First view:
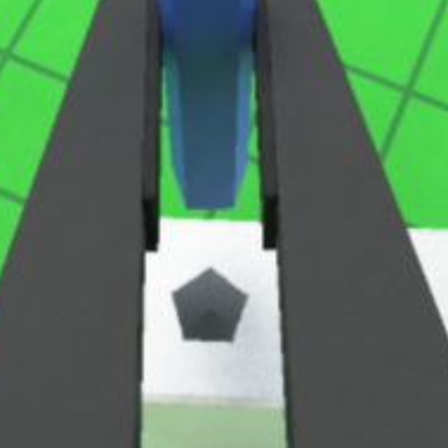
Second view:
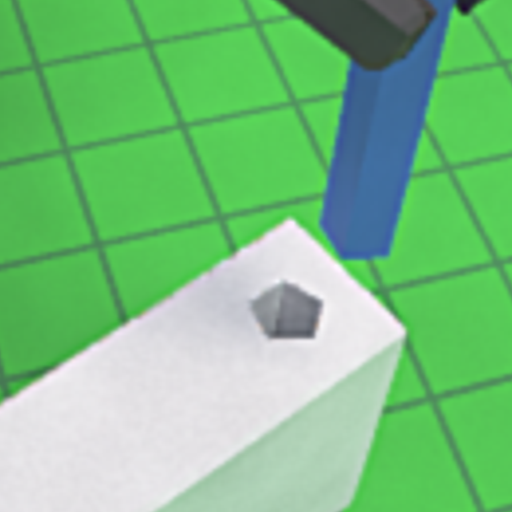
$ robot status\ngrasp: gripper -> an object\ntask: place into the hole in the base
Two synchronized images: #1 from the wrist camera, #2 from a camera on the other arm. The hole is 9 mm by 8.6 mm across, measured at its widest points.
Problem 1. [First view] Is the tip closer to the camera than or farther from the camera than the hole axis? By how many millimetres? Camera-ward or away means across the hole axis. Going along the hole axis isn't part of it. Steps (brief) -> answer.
The first view: tip at (209, 177), hole at (209, 307)
The second view: tip at (358, 232), hole at (287, 311)
Let g be the gap along the axis, d the offset away from the first view's camera, and s the offset to the right in the first view
s ≈ 0.3 mm
In the first view it looks 13.0 mm out along the axis: 0.25 g + 0.97 d = 13.0
In the second view it looks 9.3 mm out along the axis: 0.57 g - 0.49 d - 0.66 s = 9.3
Solving: g = 23.1 mm, d = 7.5 mm
Answer: farther, 7.5 mm
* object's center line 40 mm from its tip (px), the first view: (207, 7)
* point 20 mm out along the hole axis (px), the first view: (208, 257)
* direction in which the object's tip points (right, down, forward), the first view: [0.00, 0.52, 0.85]
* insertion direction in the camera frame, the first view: [0.00, 0.52, 0.85]
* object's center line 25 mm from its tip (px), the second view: (396, 64)
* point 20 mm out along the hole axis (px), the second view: (306, 207)
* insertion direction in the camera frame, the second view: [0.02, 0.54, 0.84]
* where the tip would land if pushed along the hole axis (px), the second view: (330, 352)
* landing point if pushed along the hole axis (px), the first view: (210, 243)
